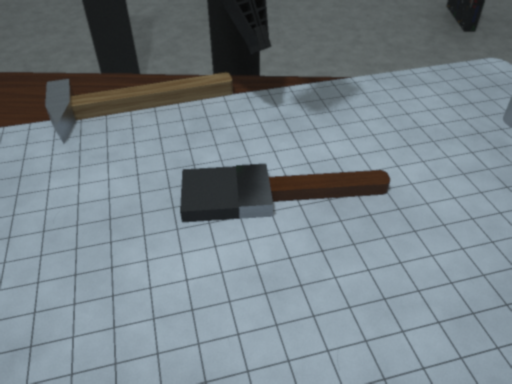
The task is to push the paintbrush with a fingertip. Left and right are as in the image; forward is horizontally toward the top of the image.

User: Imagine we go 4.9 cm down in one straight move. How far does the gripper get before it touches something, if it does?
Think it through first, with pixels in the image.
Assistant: Path of the gripper's tip: [261, 50] to [261, 97]
Height above the table: 6.9 cm to 2.0 cm
Nothing is in the way.
Answer: All the way
